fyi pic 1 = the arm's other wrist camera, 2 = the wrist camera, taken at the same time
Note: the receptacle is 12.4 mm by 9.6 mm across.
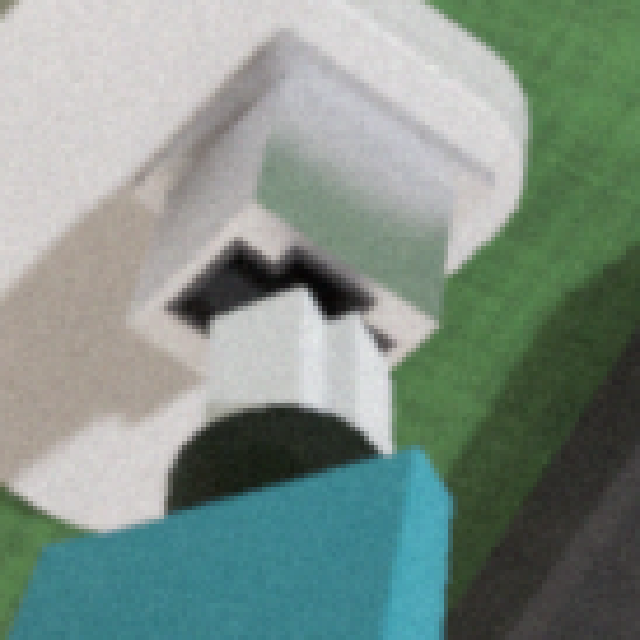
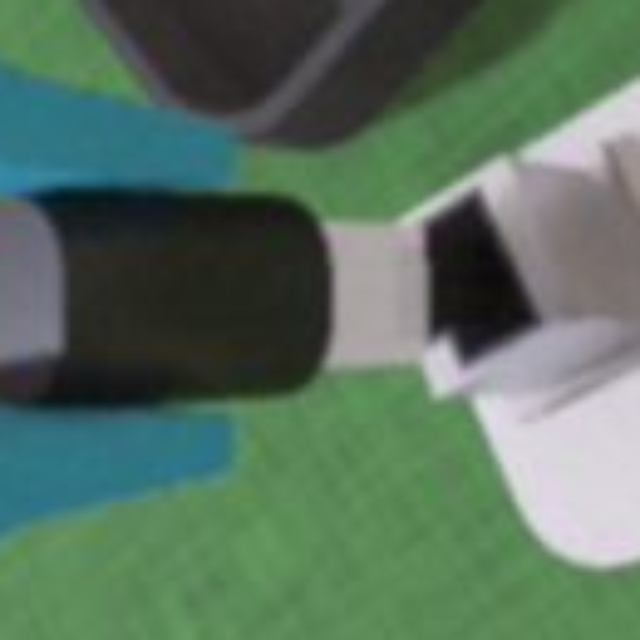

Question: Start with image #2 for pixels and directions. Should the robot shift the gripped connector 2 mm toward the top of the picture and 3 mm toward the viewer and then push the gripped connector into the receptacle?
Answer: No. Tilt the gripped connector's tail end 3° toward the top of the picture and 8° toward the viewer, pivoting on its leading end. Roll it 27° anticlockwise, as seen from its tail end. Then make that move, and slide it straight in.

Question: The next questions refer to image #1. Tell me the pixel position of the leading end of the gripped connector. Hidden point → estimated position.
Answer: [296, 366]

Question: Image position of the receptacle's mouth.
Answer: [280, 326]

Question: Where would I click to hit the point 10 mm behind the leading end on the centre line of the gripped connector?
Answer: [294, 455]

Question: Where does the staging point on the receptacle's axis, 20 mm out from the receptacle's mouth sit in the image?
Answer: [237, 521]

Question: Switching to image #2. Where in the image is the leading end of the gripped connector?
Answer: [396, 293]

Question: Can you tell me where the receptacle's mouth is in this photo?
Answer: [470, 278]

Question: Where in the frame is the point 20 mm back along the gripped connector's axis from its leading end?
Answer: [231, 296]

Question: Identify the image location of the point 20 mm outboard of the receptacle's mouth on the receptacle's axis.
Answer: [345, 270]

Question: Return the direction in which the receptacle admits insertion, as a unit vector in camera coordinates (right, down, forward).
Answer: [0.65, 0.02, 0.76]

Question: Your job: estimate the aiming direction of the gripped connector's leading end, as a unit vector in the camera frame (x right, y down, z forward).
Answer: [0.75, -0.02, 0.66]

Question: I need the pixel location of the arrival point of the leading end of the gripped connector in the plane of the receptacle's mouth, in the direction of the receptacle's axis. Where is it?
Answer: [439, 295]

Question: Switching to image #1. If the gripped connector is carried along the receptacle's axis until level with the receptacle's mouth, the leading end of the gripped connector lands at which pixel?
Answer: [310, 300]

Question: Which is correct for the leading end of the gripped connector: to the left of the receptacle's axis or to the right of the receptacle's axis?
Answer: Right
